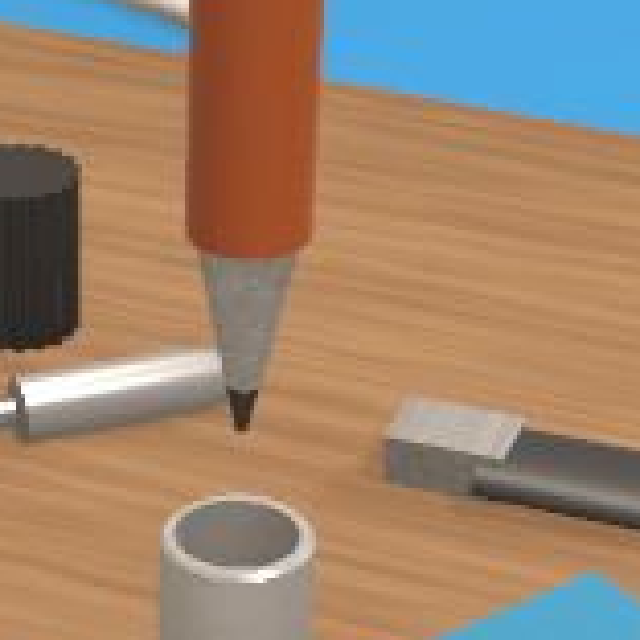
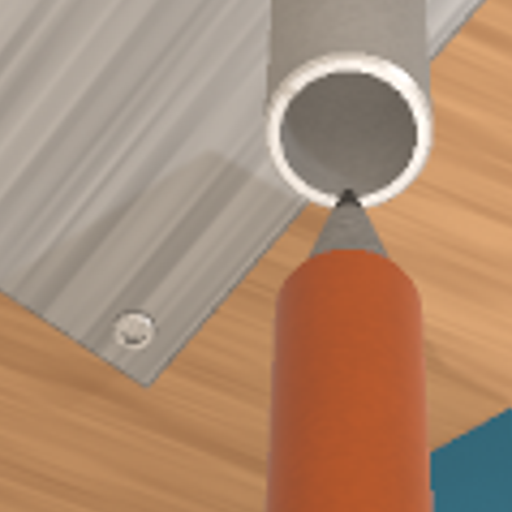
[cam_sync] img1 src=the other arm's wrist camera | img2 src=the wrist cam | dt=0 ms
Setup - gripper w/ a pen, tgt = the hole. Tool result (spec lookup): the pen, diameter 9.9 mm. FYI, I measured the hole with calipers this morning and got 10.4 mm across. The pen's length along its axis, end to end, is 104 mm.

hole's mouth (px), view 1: (237, 534)
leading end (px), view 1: (241, 429)
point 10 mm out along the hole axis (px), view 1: (241, 428)
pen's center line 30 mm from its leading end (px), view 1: (254, 77)
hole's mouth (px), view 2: (348, 135)
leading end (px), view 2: (348, 195)
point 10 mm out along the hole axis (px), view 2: (348, 195)
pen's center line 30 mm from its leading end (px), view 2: (348, 412)
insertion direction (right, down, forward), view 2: [0.00, -0.61, 0.79]
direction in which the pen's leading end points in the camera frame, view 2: [0.00, -0.61, 0.79]
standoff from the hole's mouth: 9.9 mm
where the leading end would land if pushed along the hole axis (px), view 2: (348, 135)
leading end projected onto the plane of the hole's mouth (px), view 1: (237, 534)
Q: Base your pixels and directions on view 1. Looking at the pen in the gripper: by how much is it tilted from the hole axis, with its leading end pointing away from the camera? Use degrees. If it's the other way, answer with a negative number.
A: 0
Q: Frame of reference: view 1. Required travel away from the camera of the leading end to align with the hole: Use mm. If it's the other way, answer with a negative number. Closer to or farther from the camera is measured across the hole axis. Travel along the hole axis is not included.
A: 0.0
